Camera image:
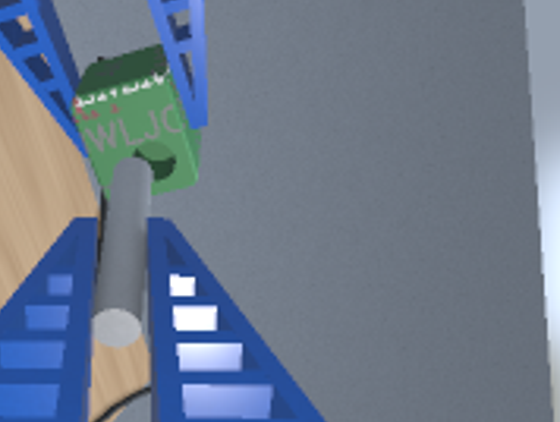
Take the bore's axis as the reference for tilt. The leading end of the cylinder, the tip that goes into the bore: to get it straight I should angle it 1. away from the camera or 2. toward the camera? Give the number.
1
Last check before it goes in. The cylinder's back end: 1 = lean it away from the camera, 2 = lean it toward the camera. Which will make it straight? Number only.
2
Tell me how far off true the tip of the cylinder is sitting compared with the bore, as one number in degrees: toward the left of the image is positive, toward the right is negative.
3.3°
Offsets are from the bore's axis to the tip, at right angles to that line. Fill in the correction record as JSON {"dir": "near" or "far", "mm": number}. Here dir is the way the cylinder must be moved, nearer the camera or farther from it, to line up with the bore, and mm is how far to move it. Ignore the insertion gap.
{"dir": "far", "mm": 9}
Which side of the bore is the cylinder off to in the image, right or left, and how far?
Left, 4 mm
